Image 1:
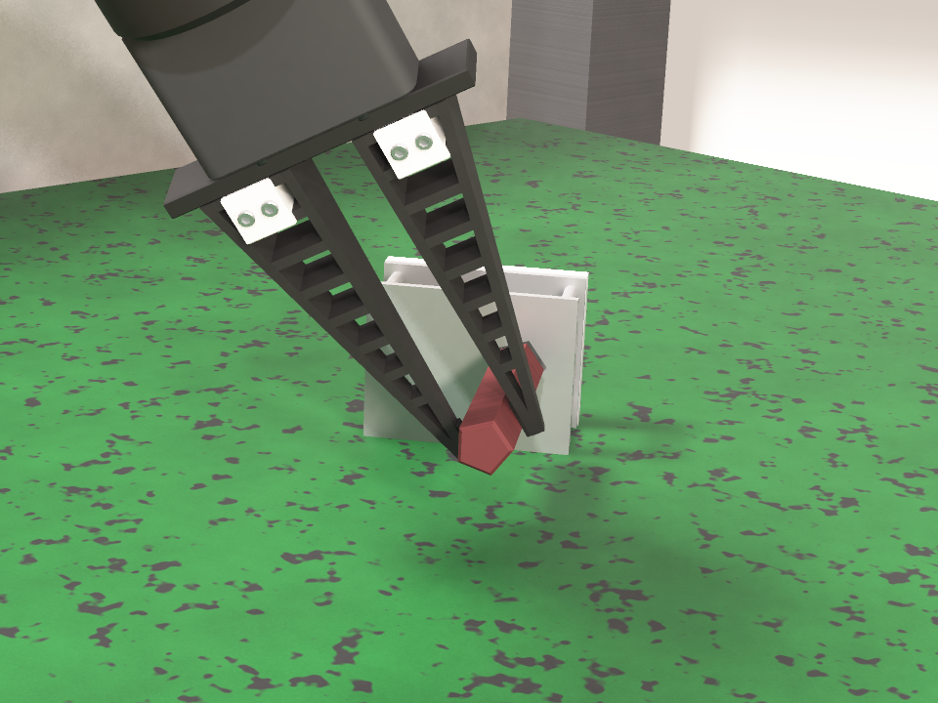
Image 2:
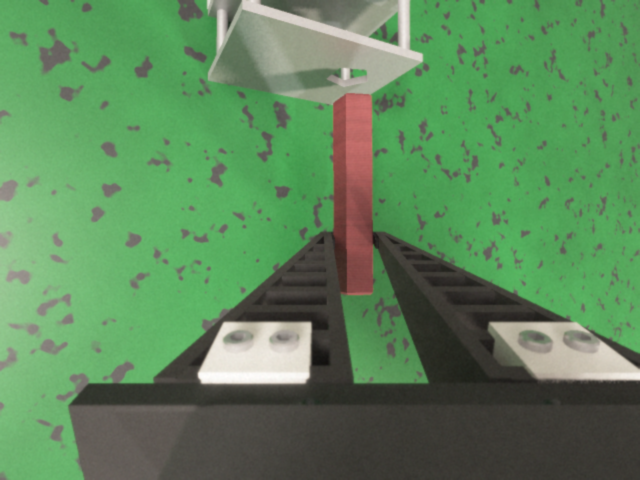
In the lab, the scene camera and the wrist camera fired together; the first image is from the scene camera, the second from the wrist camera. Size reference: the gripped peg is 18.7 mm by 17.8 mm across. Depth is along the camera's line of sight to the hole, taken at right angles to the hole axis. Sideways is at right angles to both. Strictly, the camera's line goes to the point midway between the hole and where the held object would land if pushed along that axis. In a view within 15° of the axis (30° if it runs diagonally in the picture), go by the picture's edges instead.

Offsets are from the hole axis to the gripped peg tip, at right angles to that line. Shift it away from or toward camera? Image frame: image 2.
Away
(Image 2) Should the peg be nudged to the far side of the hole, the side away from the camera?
Yes
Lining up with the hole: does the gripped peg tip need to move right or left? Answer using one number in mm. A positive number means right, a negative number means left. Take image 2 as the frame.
-2.5
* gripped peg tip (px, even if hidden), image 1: [517, 366]
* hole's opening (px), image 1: [518, 365]
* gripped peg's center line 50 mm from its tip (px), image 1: [499, 409]
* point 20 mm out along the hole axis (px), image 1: [511, 382]
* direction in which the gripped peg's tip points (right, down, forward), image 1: [0.15, -0.28, 0.95]
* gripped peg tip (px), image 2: [354, 99]
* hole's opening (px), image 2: [348, 77]
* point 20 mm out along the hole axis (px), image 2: [348, 119]
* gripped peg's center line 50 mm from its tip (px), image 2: [354, 208]
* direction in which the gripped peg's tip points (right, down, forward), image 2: [0.00, -1.00, 0.02]
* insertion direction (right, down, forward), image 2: [0.00, -1.00, 0.02]
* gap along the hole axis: 11.5 mm
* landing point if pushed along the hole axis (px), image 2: [354, 74]
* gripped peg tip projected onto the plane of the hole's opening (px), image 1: [521, 357]
